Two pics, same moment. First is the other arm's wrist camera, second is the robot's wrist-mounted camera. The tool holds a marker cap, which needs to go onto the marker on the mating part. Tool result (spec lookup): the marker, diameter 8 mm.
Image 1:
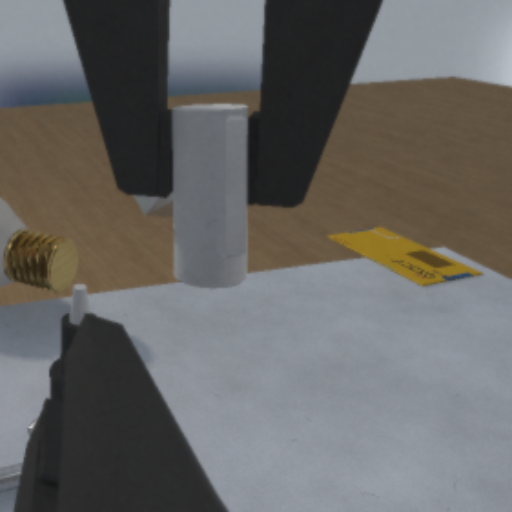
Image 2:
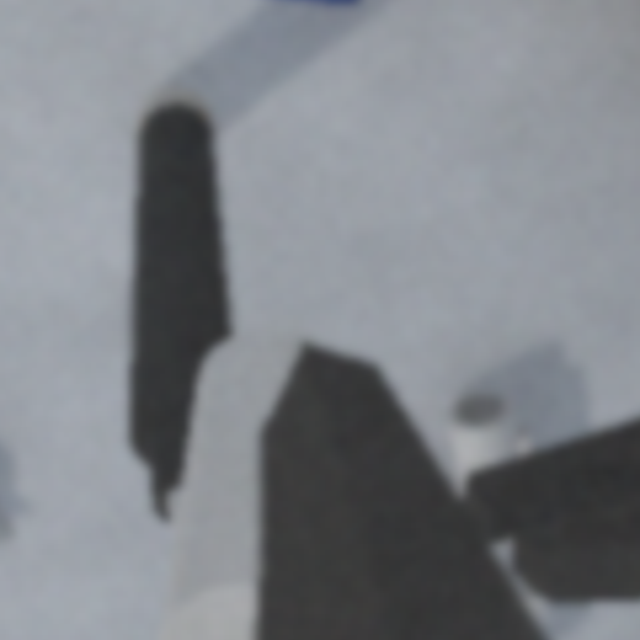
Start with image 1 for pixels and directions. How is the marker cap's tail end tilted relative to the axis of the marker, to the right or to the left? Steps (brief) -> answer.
Leading end at (209, 276)
20 mm back along its center line: (209, 161)
If it were straight, that would be at (215, 164)
The difference has a component of 4.6 px to the left
At about 6.25 px/mm, that's 4.6 / 6.25 = 0.7 mm
Its tail end leans asin(0.7 / 20) = 2° that way, so its leading end points to the right
=> Left
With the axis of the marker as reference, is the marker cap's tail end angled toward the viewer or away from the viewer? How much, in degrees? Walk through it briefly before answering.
If it were straight, the marker cap would be seen about 65° from end-on
It's seen about 71° from end-on
Its tail end leans 71 - 65 = 6° away from the viewer, so its leading end points toward the viewer
=> Away, 6°
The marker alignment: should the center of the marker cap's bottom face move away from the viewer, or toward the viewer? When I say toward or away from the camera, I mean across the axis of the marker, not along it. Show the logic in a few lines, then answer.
Image 1: leading end at (209, 276), marker at (79, 286)
Image 2: leading end at (272, 387), marker at (189, 547)
Let g be the gap along the axis, d the offset away from image 1's camera, and s the offset to the right in image 1
s ≈ 22.9 mm
In image 1 it looks 1.6 mm out along the axis: 0.9 g + 0.44 d - 0.05 s = 1.6
In image 2 it looks 7.3 mm across the axis (right is positive): -1.0 d + 0.09 s = 7.3
Solving: g = 5.6 mm, d = -5.2 mm
=> Away
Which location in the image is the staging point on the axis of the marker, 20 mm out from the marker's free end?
(78, 184)
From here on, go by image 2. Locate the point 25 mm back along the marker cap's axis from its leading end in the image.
(255, 606)
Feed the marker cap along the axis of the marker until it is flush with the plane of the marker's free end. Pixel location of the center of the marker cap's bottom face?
(267, 350)
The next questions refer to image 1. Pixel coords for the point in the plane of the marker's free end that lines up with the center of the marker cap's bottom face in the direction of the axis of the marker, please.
(208, 305)
